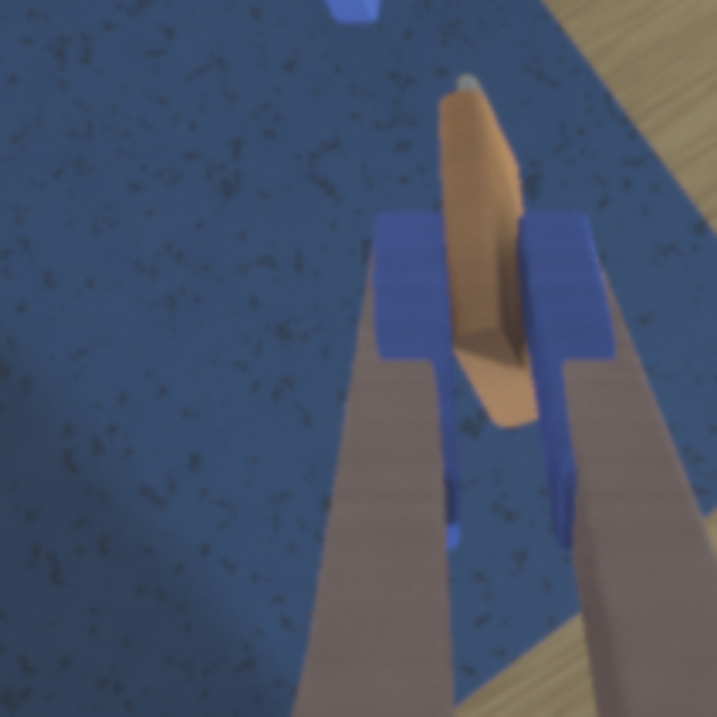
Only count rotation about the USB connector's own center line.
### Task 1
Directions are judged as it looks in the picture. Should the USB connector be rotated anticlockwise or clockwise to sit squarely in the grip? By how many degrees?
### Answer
23° clockwise
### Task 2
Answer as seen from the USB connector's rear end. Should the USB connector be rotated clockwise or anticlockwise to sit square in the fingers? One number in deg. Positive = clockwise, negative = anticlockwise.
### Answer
+23
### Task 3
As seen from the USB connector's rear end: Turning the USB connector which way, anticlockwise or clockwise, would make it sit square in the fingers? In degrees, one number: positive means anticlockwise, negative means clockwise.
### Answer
-23
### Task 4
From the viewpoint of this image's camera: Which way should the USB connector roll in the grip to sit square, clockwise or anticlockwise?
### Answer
clockwise
